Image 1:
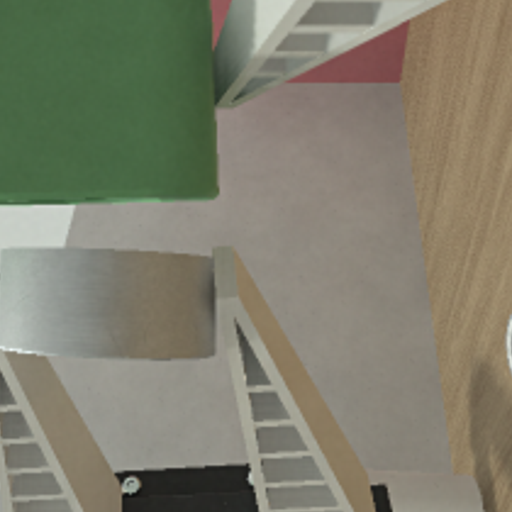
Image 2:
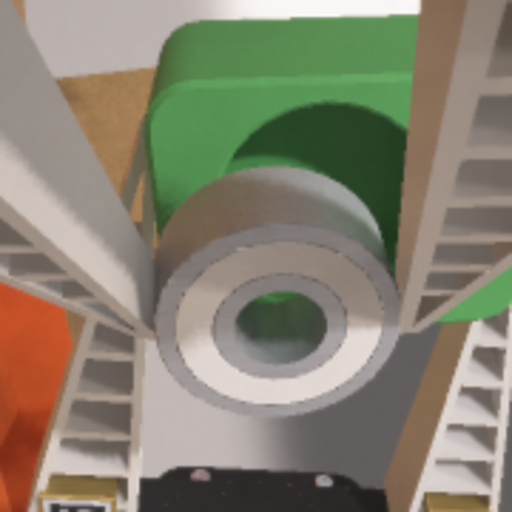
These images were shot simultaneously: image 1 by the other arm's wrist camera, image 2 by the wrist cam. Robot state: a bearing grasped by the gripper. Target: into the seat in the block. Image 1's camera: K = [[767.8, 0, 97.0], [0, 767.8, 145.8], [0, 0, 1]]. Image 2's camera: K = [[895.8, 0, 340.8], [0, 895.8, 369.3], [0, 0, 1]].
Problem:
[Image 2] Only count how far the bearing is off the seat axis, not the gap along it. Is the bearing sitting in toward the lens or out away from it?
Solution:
out
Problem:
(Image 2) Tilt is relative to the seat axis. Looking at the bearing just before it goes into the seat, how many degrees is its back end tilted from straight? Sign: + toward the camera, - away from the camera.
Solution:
-6°
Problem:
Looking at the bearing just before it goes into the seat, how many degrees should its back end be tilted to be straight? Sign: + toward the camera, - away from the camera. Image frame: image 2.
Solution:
+6°
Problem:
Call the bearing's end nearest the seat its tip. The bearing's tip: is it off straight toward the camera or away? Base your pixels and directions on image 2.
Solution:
Toward, by 6°.
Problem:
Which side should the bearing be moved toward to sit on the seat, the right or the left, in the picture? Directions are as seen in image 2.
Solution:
right
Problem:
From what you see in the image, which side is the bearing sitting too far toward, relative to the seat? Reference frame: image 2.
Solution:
The left
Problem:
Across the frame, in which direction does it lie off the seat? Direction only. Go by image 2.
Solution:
left
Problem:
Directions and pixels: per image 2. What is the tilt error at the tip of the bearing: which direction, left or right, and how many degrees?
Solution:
Left, 2°
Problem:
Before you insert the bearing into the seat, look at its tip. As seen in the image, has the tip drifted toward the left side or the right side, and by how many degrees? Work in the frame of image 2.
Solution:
The left side, 2 degrees
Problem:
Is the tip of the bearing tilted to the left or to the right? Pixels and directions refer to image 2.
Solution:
The tip is tilted to the left.
